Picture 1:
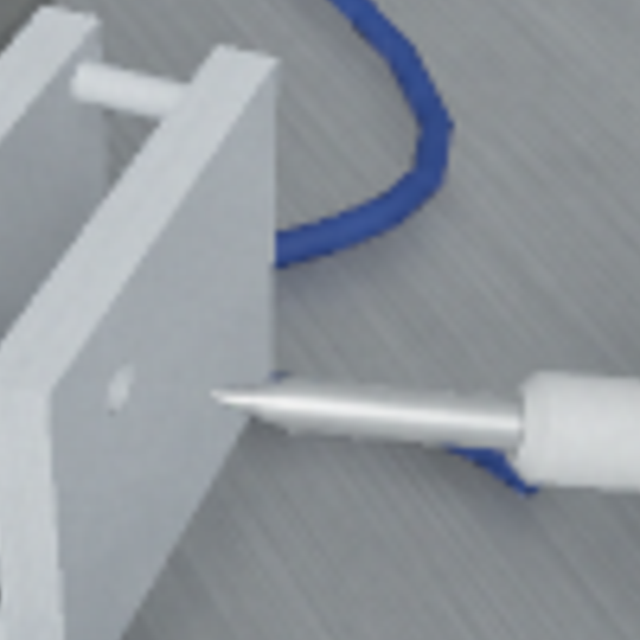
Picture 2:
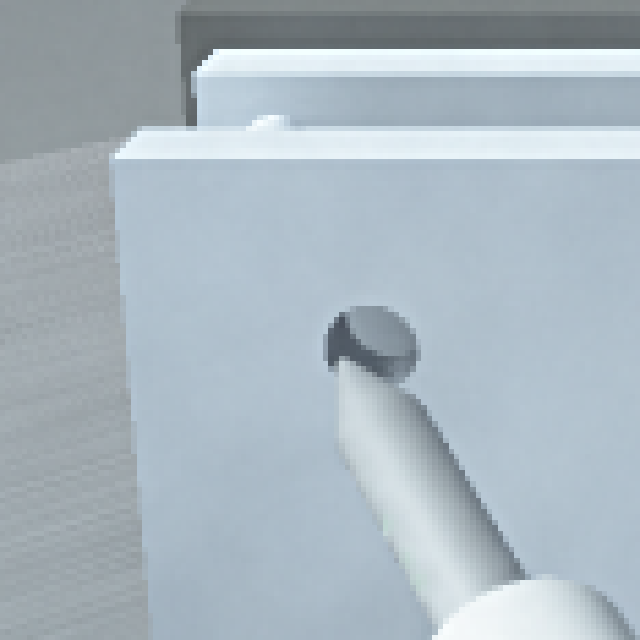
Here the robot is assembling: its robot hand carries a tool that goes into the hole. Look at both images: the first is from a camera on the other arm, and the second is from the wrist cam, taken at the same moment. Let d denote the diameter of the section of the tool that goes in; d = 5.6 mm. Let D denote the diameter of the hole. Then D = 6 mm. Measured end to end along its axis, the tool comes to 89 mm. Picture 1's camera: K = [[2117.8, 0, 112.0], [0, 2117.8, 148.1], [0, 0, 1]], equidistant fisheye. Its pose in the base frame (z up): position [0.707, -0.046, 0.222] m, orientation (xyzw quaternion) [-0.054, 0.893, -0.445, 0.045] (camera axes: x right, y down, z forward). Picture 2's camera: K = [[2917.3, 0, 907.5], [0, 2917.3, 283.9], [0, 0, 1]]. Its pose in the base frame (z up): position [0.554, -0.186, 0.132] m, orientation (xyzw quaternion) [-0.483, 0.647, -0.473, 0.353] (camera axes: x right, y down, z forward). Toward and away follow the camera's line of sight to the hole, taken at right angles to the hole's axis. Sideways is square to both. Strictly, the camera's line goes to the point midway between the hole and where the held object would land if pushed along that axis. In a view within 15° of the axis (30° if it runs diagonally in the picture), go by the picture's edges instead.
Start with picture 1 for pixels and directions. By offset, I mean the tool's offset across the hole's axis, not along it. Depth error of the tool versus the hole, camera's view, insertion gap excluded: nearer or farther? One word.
nearer
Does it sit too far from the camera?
No.
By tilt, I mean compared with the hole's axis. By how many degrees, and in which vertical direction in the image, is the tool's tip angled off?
10° down
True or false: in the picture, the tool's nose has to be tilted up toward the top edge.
True
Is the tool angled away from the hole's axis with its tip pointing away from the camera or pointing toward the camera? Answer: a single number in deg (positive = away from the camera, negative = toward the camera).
-26
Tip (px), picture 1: (211, 395)
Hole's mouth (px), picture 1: (118, 389)
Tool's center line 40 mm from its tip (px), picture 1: (584, 430)
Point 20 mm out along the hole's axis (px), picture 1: (300, 441)
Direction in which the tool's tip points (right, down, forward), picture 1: [-0.99, -0.11, -0.11]
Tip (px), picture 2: (344, 364)
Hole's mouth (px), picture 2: (371, 349)
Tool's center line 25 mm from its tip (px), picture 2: (469, 582)
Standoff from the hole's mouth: 10.2 mm
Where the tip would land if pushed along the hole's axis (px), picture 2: (373, 311)
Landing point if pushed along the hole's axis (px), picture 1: (119, 369)
